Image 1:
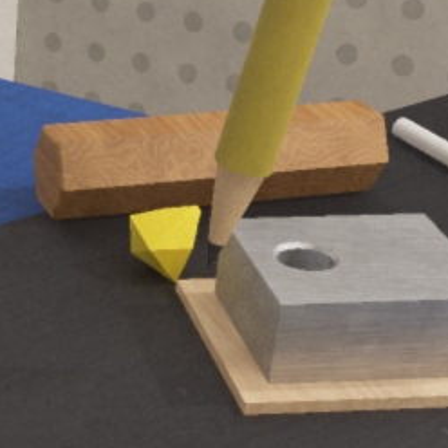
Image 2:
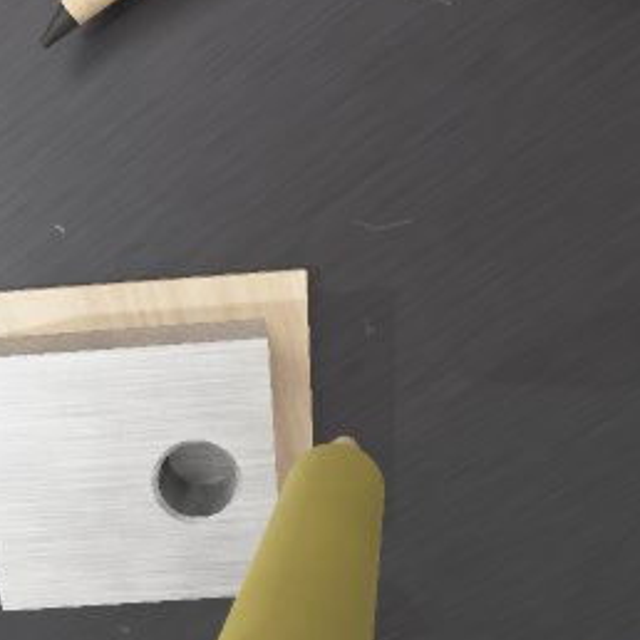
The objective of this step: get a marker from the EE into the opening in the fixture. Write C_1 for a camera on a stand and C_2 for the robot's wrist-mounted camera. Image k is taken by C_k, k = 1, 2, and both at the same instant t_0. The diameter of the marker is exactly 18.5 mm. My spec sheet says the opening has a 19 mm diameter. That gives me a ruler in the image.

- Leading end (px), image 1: (208, 265)
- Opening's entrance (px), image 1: (306, 256)
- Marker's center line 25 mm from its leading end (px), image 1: (232, 195)
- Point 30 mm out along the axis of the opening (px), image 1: (319, 172)
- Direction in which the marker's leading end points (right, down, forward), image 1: [-0.20, 0.85, 0.49]
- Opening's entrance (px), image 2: (197, 483)
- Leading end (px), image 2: (347, 437)
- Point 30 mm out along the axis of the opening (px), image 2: (187, 534)
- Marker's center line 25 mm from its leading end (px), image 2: (339, 471)
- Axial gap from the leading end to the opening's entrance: 2.5 mm
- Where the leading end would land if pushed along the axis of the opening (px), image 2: (346, 433)
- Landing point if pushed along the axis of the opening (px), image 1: (207, 272)
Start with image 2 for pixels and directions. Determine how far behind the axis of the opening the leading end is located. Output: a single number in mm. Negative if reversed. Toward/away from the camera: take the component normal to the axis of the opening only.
-9.3
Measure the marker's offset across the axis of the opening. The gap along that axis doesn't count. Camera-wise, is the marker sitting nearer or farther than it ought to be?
nearer
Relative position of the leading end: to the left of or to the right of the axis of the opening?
Right
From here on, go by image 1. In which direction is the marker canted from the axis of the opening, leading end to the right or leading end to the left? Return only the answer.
Left
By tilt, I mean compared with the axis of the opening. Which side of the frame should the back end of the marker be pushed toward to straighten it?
Left
